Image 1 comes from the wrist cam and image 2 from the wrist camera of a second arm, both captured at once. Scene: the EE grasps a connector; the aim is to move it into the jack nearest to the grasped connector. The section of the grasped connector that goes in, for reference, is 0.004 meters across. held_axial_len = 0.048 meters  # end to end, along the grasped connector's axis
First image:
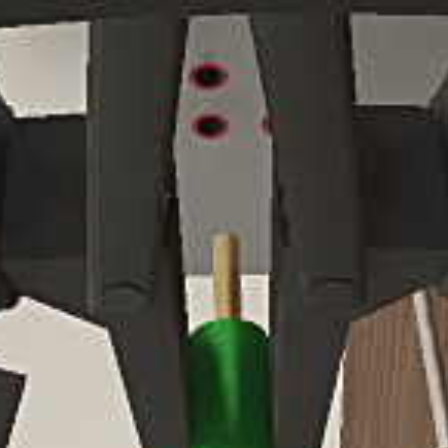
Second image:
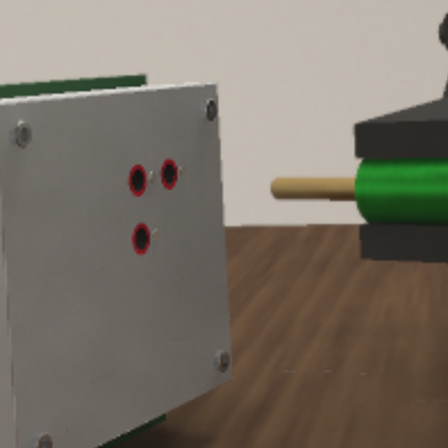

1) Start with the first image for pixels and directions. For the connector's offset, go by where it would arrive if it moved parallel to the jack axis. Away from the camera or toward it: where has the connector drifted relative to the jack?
Toward it
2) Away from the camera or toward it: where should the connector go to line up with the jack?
Away from it
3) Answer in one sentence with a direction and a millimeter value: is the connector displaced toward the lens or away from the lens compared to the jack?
It is displaced 2.9 mm toward the lens.
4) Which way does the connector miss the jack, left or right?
right
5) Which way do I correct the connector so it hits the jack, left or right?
left
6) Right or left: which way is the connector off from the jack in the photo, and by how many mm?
Right, 1.6 mm
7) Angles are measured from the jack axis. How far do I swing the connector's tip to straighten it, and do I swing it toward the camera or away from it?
2.6°, away from the camera
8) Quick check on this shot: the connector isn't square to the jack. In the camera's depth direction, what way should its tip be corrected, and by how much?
Away from the camera, 2.6°
